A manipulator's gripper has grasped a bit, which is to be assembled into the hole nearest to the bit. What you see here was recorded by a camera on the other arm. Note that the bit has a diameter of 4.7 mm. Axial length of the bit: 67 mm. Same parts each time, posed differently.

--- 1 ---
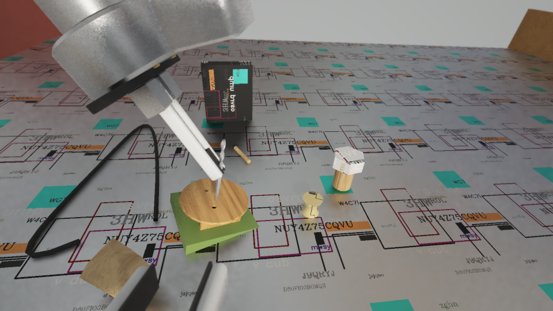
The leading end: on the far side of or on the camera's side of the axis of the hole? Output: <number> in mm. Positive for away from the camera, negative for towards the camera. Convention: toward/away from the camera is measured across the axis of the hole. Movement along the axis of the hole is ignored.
0.2

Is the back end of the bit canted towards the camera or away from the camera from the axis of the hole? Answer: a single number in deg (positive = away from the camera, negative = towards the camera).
0.5

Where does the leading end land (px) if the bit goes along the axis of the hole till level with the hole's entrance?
(215, 206)

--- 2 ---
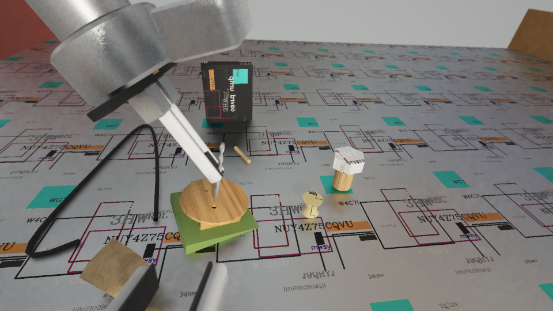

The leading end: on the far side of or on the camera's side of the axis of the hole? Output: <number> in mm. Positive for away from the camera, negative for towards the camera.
1.0

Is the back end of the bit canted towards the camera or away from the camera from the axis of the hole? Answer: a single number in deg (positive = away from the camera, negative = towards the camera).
0.0

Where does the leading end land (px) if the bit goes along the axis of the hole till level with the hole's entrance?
(214, 206)

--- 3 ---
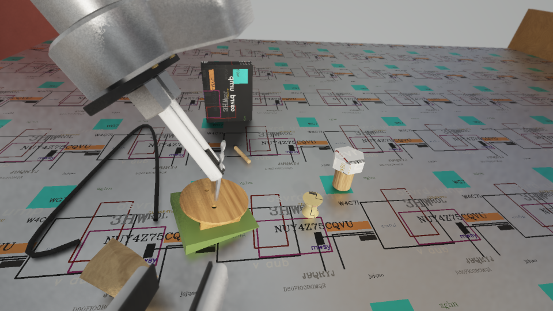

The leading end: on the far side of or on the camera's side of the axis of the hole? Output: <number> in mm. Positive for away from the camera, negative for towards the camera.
-1.6

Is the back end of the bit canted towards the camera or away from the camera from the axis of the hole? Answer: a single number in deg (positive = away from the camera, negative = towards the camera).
-0.4

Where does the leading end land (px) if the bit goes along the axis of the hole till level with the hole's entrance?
(215, 208)

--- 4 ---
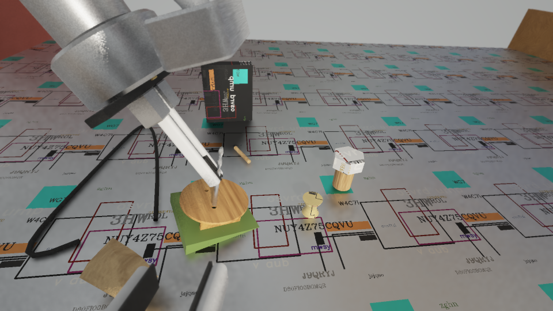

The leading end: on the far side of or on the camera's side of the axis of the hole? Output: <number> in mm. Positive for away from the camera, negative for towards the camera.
0.0

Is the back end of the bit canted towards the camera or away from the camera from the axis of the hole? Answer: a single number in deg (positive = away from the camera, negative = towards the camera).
0.5

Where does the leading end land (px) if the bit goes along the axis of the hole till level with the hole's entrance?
(214, 206)

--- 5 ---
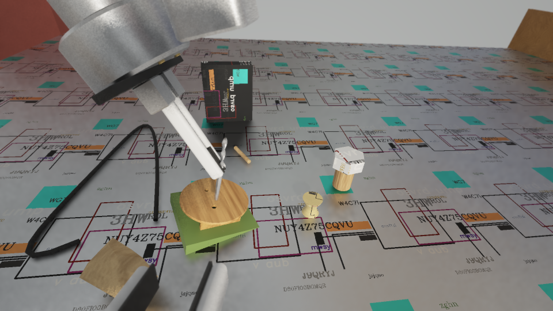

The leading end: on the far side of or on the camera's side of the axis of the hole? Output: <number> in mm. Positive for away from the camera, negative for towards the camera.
-0.9

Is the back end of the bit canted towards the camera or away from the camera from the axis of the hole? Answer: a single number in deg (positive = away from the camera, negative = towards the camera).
2.9

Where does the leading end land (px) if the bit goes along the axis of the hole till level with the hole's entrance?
(215, 207)

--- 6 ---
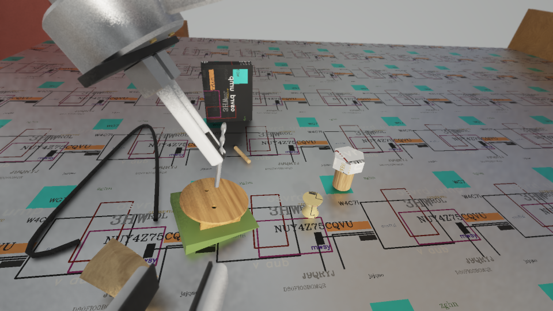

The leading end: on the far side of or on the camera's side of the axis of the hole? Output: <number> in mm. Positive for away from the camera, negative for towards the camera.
0.0

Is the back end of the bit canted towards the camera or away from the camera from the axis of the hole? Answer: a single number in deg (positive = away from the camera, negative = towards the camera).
0.0

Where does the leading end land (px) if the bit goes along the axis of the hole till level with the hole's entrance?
(214, 206)

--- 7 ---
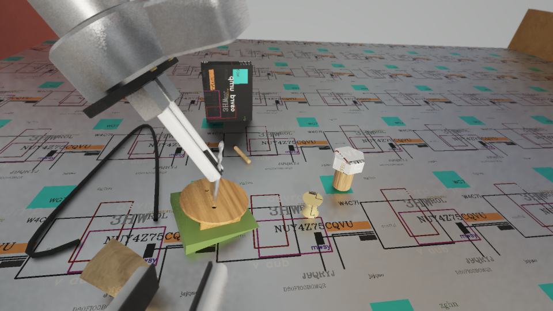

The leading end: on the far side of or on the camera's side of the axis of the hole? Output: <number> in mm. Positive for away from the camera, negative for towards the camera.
0.1

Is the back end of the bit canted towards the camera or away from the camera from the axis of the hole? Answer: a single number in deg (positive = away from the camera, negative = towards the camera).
0.4

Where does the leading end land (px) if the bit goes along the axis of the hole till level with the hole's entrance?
(214, 206)

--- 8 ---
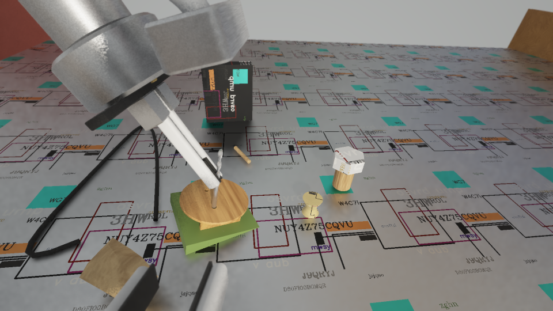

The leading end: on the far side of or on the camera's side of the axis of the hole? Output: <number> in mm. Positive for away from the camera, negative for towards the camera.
0.0

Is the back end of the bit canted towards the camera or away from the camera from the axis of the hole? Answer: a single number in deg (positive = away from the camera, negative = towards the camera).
0.1

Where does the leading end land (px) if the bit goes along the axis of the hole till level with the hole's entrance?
(213, 206)
